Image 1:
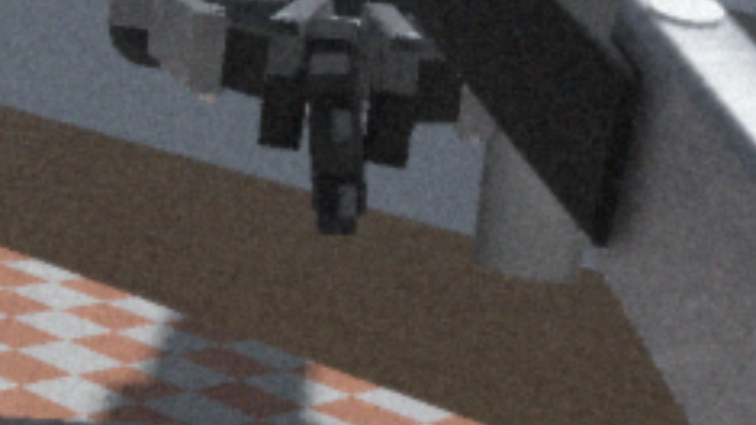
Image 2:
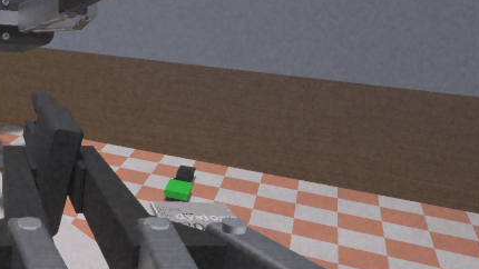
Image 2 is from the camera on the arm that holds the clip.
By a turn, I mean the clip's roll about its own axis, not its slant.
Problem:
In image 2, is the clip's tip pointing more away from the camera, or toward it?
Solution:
away
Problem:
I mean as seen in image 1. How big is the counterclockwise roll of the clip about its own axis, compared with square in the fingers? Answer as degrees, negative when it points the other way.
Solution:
10
